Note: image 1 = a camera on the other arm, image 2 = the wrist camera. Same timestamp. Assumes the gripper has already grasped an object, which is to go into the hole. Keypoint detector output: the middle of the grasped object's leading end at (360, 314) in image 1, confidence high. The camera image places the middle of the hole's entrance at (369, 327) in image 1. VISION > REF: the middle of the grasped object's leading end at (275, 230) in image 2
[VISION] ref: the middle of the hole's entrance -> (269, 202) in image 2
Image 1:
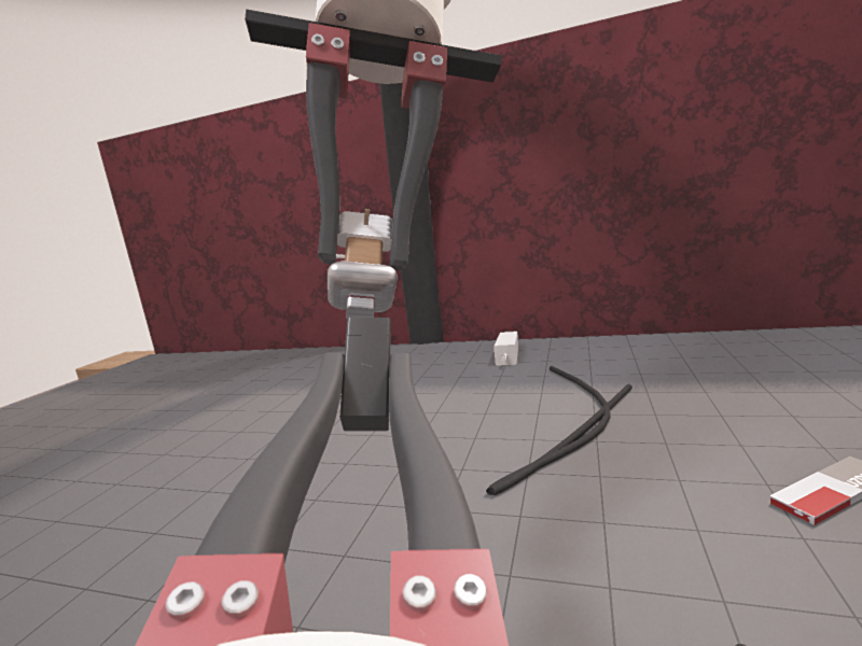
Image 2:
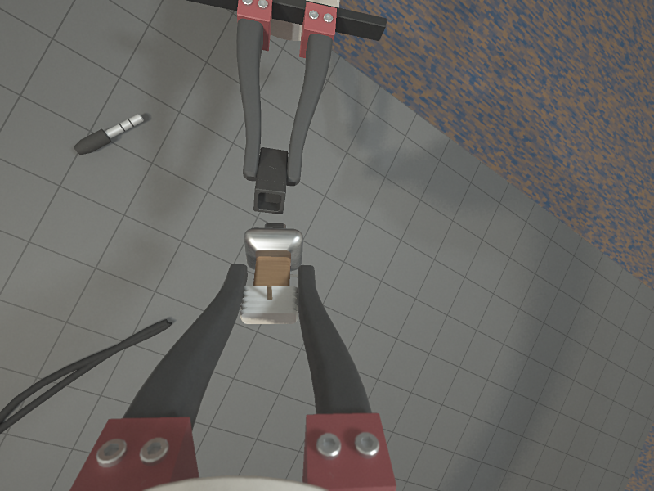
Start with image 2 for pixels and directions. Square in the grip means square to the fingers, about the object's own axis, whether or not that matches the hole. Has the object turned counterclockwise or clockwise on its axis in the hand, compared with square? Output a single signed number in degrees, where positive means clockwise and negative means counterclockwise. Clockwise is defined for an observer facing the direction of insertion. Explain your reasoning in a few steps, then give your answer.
Across its tip, its midline runs from (265, 230) to (285, 230)
Square in the fingers, that would run from (265, 230) to (285, 230)
So it's rolled about 0°
So: 0
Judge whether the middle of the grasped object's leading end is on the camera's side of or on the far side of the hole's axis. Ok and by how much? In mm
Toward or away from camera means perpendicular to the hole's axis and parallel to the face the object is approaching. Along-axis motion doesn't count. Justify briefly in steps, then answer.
Image 2: tip at (275, 230), hole at (269, 202)
Image 1: tip at (360, 314), hole at (369, 327)
Let g be the gap along the axis, d the offset away from image 2's camera, and s the offset to the right in image 2
s ≈ 4.3 mm
In image 2 it looks 13.5 mm out along the axis: 0.66 g + 0.75 d - 0.01 s = 13.5
In image 1 it looks 4.9 mm out along the axis: 0.86 g - 0.51 d - 0.02 s = 4.9
Solving: g = 10.8 mm, d = 8.5 mm
So: Far side, 8.5 mm
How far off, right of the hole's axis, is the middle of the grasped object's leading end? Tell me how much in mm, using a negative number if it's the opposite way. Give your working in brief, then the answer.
Tip at (275, 230), hole at (269, 202)
Gap along the axis ≈ 10.8 mm
Pushed straight in, it lands at (276, 215)
Its miss has a component of 8.6 px right
Scale that way ≈ 1.99 px/mm
Offset = 8.6 / 1.99 = 4.3 mm
So: 4.3
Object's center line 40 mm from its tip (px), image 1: (365, 237)
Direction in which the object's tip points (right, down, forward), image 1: [0.03, 0.86, -0.52]
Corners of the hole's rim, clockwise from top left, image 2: (258, 192), (281, 195), (279, 211), (257, 209)
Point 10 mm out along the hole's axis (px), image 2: (267, 216)
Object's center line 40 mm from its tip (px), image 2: (270, 298)
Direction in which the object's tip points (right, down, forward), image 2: [-0.05, -0.75, 0.67]
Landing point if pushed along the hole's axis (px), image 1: (358, 338)
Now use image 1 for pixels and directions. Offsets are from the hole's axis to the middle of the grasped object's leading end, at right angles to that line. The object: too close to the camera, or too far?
Too far
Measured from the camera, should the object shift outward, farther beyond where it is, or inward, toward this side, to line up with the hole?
Inward
